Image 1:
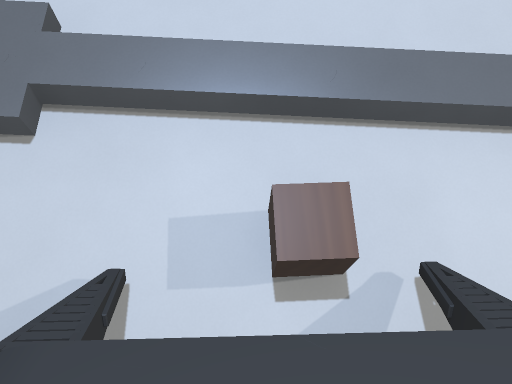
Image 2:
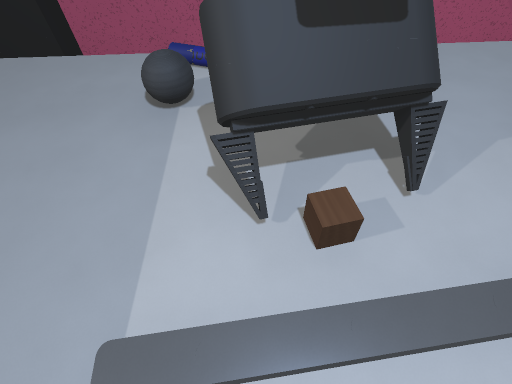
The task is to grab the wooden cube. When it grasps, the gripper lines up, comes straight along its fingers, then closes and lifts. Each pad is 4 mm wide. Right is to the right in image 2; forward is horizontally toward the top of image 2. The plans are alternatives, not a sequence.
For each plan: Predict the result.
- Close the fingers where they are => It slips out as the fingers close.
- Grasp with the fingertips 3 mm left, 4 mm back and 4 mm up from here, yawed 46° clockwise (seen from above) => It slips out as the fingers close.
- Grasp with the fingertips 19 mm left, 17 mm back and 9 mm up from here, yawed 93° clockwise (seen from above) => It's held firmly, and lifts cleanly.
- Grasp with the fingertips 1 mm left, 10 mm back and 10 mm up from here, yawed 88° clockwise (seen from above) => It's held firmly, and lifts cleanly.
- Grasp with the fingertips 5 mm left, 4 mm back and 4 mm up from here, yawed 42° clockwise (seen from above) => It slips out as the fingers close.
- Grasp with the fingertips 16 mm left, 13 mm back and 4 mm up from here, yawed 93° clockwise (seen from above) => A finger hits the wrench on the way in.
